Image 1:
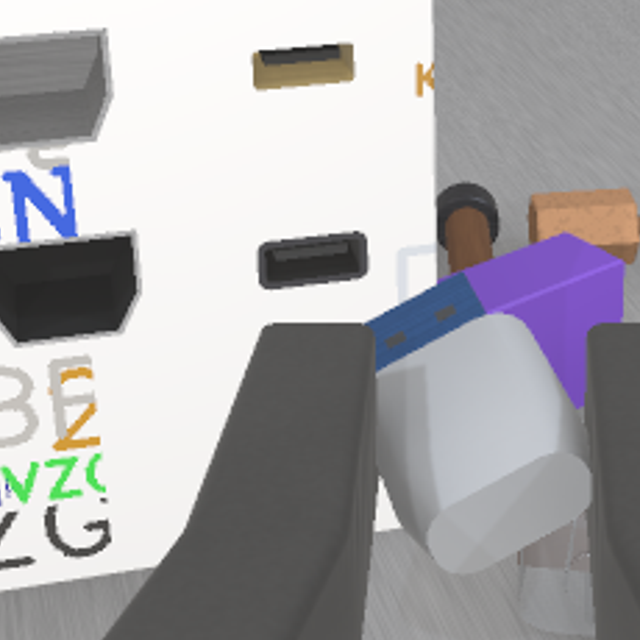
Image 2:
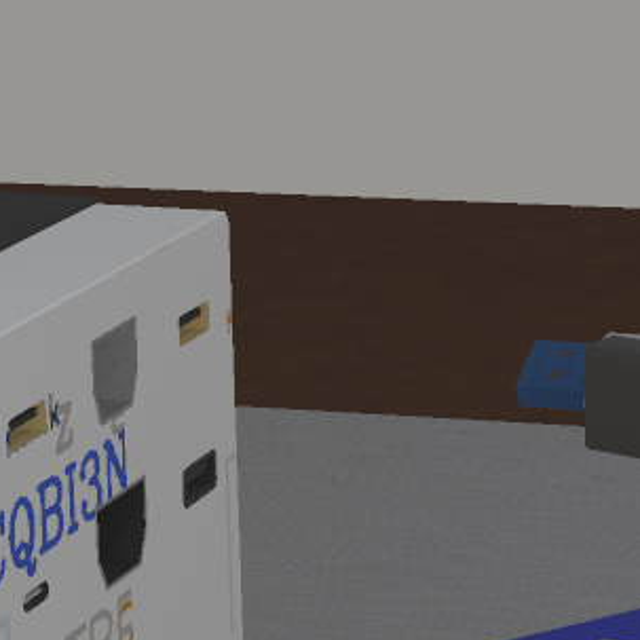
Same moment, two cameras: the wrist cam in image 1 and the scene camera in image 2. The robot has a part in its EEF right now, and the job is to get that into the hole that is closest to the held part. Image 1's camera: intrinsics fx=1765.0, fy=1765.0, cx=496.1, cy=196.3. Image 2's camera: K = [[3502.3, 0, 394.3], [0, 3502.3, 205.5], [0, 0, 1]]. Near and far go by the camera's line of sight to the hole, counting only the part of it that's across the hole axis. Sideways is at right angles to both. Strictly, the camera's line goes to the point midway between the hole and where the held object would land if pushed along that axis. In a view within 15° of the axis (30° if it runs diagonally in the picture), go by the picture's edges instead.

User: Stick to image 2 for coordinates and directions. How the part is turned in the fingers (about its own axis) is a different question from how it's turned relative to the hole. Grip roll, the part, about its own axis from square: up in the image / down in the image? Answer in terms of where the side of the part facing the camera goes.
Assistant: Down
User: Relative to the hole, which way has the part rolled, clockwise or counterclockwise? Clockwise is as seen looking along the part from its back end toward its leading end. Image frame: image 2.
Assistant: Counterclockwise
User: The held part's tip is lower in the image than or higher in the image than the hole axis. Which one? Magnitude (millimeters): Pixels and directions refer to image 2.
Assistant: 4 mm lower
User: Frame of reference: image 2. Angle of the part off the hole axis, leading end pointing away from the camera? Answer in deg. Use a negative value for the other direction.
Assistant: 0
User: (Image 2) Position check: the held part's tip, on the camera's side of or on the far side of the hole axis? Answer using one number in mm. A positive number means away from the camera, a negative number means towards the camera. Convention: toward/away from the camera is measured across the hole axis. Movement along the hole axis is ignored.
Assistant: 2
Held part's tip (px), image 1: [417, 316]
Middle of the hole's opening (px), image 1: [303, 66]
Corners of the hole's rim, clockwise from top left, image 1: [251, 51], [353, 42], [354, 81], [254, 90]
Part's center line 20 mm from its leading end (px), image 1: [468, 423]
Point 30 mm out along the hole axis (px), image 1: [349, 160]
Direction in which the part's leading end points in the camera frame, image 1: [-0.26, -0.41, 0.88]
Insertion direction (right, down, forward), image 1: [-0.26, -0.41, 0.88]
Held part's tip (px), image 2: [527, 372]
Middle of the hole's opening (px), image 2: [194, 323]
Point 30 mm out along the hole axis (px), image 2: [361, 335]
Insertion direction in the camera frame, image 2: [-0.94, -0.05, 0.34]
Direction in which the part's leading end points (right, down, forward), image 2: [-0.94, -0.05, 0.34]
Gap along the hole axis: 58 mm
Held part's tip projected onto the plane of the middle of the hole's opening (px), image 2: [197, 349]
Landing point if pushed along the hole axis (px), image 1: [314, 101]
